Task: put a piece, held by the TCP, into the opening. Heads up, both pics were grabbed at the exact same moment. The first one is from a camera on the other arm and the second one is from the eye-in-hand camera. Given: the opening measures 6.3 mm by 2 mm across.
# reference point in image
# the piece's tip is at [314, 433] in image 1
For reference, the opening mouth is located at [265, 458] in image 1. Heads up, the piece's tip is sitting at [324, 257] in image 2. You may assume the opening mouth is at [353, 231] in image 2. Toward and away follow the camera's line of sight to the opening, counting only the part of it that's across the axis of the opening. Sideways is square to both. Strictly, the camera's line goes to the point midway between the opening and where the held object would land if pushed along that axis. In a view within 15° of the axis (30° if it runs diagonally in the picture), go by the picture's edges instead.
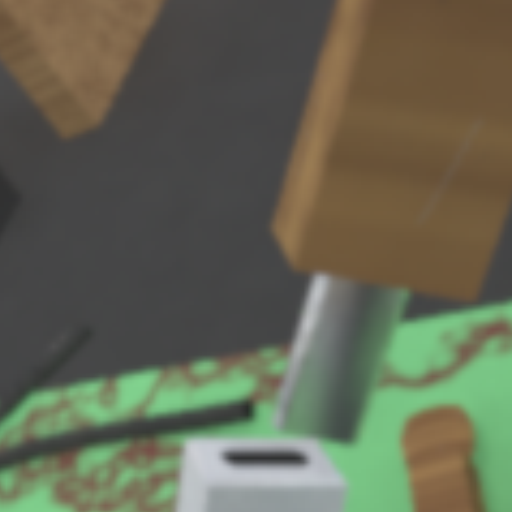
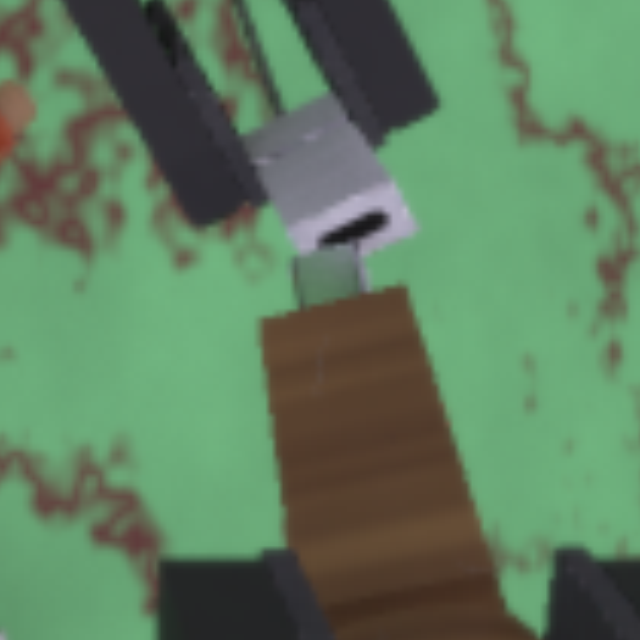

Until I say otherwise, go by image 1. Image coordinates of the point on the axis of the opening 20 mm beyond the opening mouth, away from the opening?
[305, 199]

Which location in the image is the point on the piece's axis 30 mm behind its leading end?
[445, 20]

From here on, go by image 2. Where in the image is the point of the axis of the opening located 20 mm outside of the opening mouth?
[419, 345]

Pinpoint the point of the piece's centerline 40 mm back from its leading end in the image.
[396, 574]

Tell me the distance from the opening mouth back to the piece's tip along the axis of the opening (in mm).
2.3 mm

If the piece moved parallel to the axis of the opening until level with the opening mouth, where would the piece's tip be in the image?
[318, 245]

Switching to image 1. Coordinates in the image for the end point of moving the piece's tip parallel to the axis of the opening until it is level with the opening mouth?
[309, 460]

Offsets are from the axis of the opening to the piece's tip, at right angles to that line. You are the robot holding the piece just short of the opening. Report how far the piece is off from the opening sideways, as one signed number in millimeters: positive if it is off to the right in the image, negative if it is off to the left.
+2.9 mm

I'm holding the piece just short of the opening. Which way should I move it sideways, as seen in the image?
Left.

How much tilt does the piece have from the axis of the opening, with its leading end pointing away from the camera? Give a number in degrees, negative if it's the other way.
-3

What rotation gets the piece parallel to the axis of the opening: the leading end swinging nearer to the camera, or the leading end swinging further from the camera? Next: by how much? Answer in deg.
further, 3°

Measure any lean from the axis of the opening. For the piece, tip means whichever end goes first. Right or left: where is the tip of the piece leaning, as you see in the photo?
left

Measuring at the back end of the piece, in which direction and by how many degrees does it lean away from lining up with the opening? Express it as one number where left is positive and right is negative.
-7°

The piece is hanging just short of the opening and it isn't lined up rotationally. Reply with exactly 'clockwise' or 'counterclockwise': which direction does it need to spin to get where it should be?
counterclockwise

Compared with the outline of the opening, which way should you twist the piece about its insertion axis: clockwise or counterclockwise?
Twist it counterclockwise.
